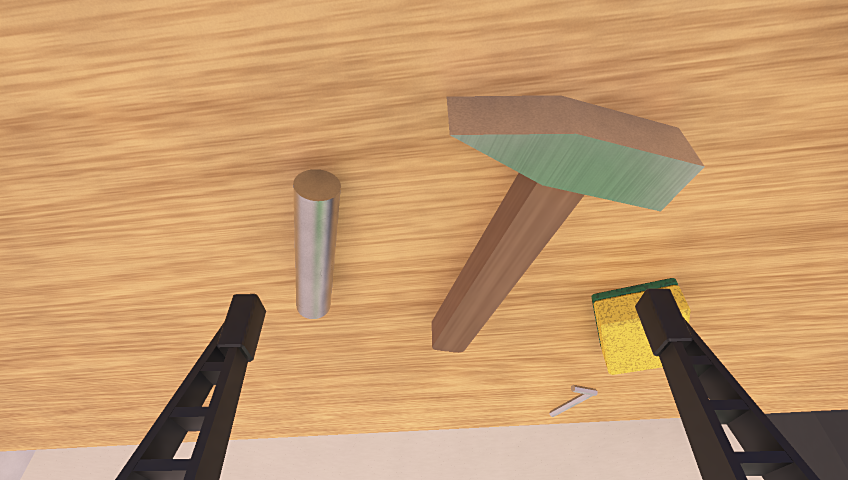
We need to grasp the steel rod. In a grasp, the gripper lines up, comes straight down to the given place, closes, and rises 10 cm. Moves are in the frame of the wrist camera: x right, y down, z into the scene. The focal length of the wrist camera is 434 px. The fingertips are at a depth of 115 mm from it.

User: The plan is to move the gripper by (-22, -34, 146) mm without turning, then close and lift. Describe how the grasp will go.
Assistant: A finger hits the steel rod on the way in.

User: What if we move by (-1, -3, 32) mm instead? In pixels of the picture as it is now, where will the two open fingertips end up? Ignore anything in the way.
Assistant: (294, 278) and (589, 275)

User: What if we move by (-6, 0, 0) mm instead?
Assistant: (240, 302) and (616, 297)

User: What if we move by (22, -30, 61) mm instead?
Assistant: (373, 207) and (620, 204)

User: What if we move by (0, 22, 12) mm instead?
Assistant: (278, 371) and (618, 367)
